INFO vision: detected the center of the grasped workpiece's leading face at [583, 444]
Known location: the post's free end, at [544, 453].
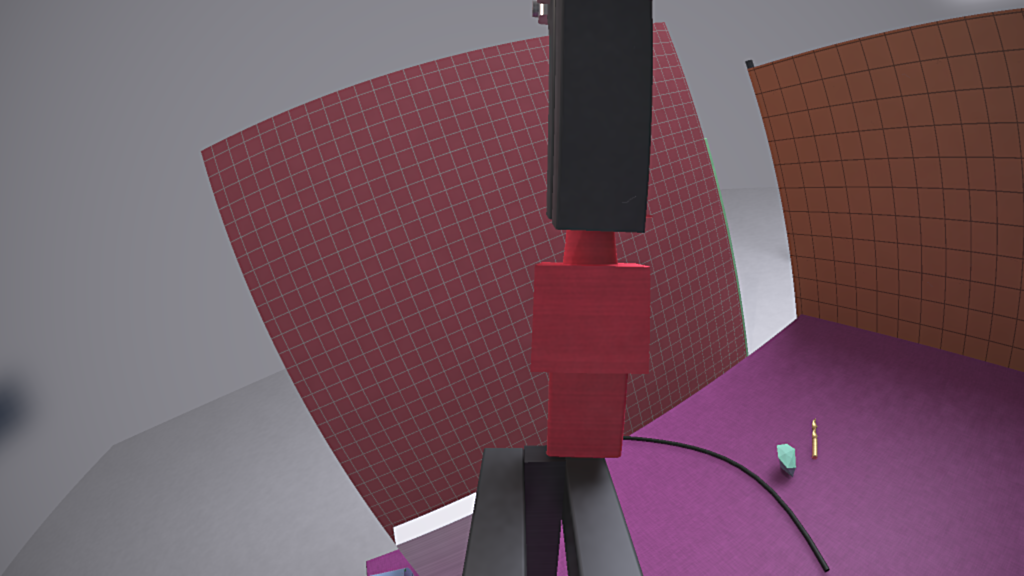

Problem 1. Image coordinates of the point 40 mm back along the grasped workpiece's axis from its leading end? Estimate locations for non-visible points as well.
[590, 257]
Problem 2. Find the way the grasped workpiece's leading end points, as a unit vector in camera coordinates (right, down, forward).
[0.00, 1.00, 0.09]
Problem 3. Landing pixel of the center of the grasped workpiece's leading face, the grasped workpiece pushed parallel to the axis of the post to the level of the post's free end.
[582, 451]
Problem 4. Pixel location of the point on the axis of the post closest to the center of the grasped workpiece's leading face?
[544, 446]
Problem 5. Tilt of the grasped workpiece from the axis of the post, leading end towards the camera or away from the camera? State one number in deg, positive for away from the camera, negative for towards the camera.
-9.8
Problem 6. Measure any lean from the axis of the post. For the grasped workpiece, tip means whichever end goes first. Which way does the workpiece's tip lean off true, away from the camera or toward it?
Toward
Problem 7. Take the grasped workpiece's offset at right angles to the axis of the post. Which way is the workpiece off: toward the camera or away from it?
Away from the camera, 1 mm.
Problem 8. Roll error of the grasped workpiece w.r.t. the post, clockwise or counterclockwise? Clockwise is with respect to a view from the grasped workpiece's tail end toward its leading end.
clockwise
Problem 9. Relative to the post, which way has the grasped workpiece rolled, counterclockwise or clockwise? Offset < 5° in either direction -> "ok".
clockwise
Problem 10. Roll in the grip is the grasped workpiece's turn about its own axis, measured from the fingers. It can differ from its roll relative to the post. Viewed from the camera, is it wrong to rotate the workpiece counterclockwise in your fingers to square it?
No
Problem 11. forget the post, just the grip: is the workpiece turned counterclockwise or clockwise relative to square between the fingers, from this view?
clockwise
